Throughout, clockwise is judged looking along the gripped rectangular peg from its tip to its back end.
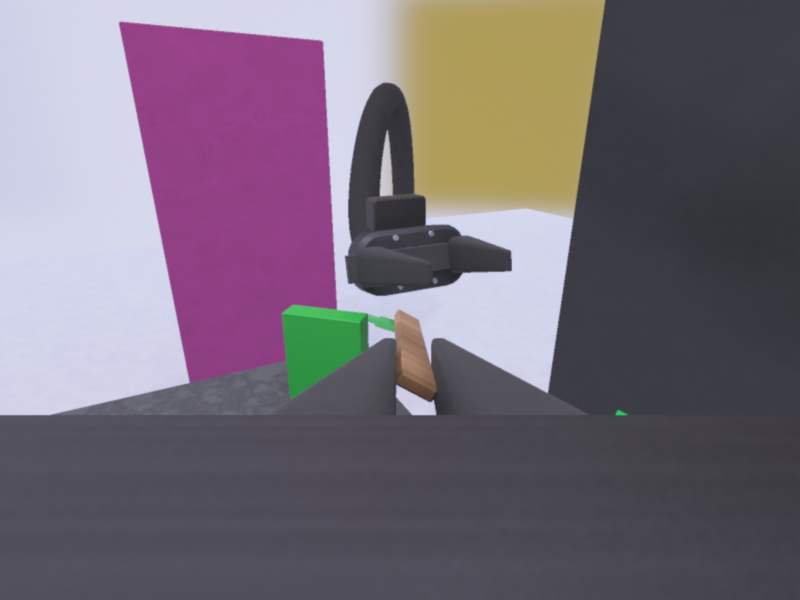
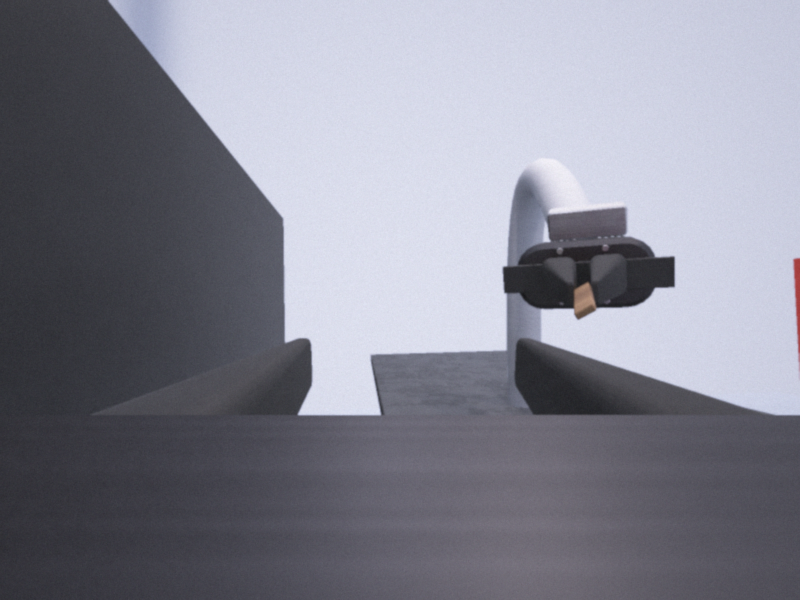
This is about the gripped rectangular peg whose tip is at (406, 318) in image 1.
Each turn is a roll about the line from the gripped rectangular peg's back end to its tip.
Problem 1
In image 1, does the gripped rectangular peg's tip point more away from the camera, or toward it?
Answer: Away

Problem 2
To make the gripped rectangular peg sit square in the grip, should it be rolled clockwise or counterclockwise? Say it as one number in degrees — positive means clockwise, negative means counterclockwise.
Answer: 29

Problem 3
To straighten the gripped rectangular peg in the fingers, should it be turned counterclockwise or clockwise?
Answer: Clockwise
